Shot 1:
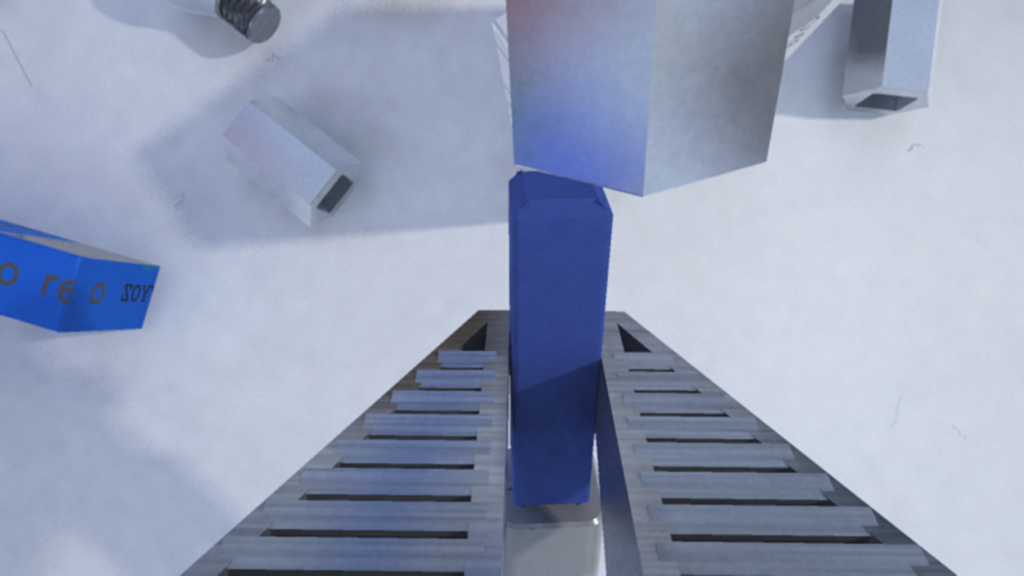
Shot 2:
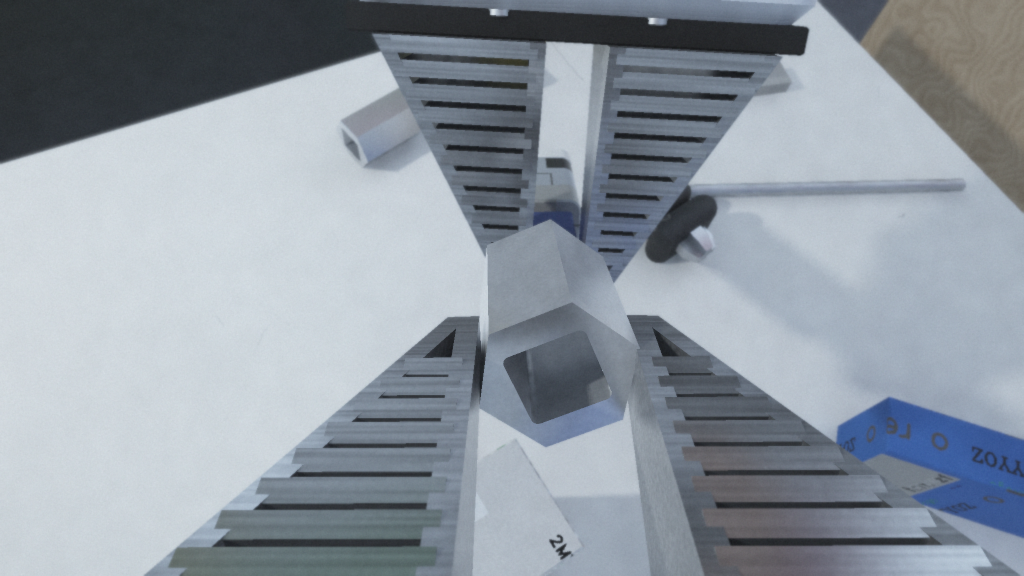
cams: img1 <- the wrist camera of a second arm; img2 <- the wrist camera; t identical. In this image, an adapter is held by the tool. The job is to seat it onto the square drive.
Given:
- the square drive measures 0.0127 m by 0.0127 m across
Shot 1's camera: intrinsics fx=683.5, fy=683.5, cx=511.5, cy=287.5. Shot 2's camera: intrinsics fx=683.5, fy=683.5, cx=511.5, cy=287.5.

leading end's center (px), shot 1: (633, 137)
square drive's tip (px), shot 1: (558, 184)
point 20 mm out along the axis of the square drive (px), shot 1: (564, 22)
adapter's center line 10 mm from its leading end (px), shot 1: (639, 32)
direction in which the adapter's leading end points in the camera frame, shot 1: [0.05, 0.82, 0.57]
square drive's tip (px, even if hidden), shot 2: (560, 327)
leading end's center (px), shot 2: (540, 280)
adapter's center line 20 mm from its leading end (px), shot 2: (549, 331)
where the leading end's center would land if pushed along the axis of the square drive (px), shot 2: (538, 252)
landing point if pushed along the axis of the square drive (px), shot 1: (622, 253)
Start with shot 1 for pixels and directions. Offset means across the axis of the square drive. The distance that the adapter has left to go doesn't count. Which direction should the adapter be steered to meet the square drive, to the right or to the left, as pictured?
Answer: It should be steered to the left.
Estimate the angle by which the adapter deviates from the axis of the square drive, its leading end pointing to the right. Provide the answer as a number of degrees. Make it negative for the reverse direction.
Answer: +2
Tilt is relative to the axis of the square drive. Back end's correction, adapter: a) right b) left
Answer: a
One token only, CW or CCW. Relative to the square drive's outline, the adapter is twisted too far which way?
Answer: CCW
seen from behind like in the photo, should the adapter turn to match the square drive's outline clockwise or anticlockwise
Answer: clockwise
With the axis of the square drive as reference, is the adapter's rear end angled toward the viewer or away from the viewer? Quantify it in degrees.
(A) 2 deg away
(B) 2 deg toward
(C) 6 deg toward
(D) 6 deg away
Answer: B
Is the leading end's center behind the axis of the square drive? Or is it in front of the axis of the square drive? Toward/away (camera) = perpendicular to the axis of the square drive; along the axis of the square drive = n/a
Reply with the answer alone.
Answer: in front
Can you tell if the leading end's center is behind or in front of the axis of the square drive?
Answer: in front
